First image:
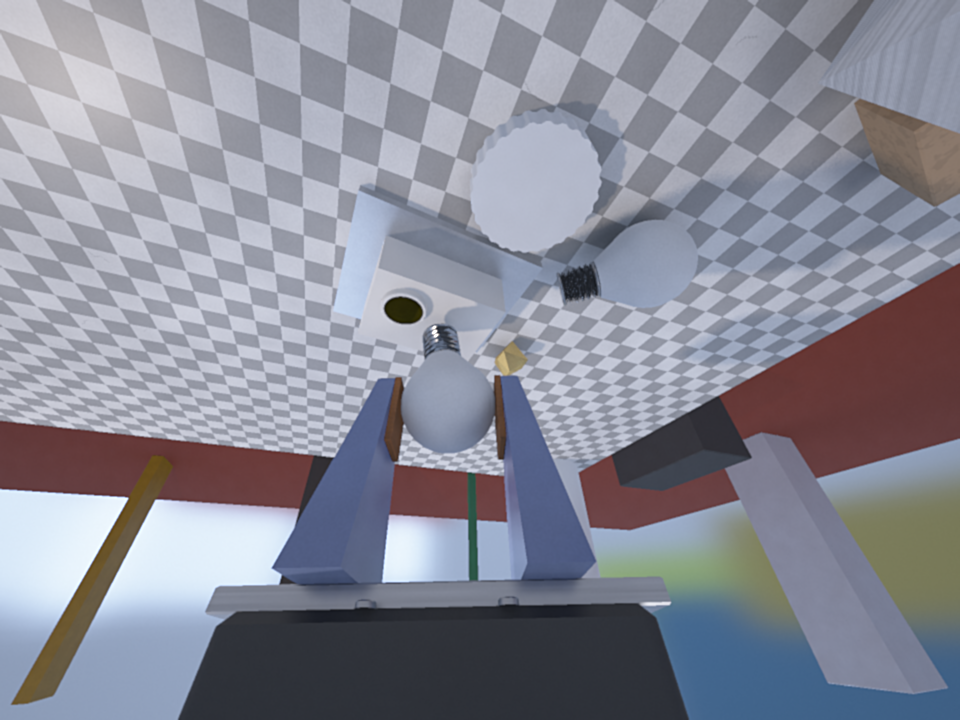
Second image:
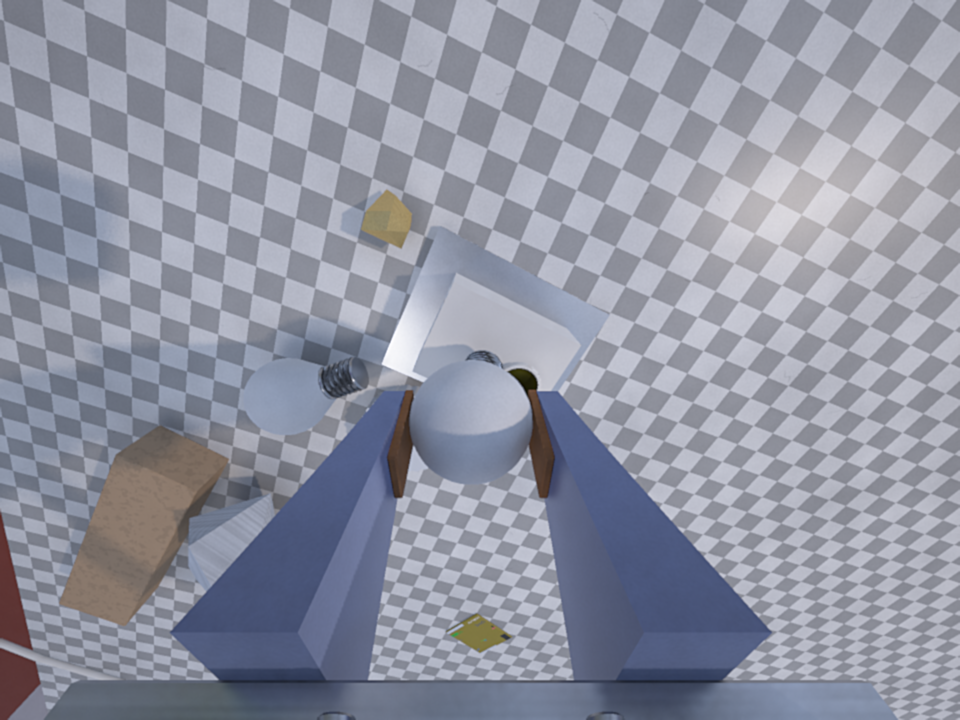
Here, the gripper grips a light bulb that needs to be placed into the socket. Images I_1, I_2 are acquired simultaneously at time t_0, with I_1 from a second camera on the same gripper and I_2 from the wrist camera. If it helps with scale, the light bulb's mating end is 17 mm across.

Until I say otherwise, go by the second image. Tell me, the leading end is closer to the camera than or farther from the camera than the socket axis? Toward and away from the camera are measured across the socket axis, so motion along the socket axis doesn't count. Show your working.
The second image: leading end at [483, 367], socket at [518, 386]
The first image: leading end at [440, 335], socket at [403, 311]
Let g be the gap along the axis, d the offset away from the second image's camera, and s the offset to the right in the second image
s ≈ -13.2 mm
In the second image it looks -11.1 mm out along the axis: 0.48 g + 0.88 d + 0.08 s = -11.1
In the first image it looks 8.2 mm out along the axis: 0.71 g - 0.63 d + 0.32 s = 8.2
Solving: g = 5.0 mm, d = -14.1 mm
=> closer

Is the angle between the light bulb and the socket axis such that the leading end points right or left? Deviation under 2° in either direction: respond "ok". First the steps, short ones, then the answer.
Leading end at [483, 367]
50 mm back along its center line: [465, 442]
If it were straight, that would be at [488, 441]
The difference has a component of 22.7 px left
At about 3.57 px/mm, that's 22.7 / 3.57 = 6.4 mm
Its tail end leans asin(6.4 / 50) = 7° that way, so its leading end points right
=> right
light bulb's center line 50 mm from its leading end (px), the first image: [451, 430]
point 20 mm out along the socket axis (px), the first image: [398, 344]
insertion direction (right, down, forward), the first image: [-0.02, -0.80, 0.60]
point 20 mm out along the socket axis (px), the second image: [524, 410]
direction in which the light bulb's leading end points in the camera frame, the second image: [0.13, -0.41, 0.90]
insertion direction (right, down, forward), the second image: [0.00, -0.40, 0.92]
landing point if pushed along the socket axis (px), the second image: [482, 363]
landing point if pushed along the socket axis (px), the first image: [440, 327]

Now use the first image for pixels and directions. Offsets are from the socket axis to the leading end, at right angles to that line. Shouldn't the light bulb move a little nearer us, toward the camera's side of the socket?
Yes

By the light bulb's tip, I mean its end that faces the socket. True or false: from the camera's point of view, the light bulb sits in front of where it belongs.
False
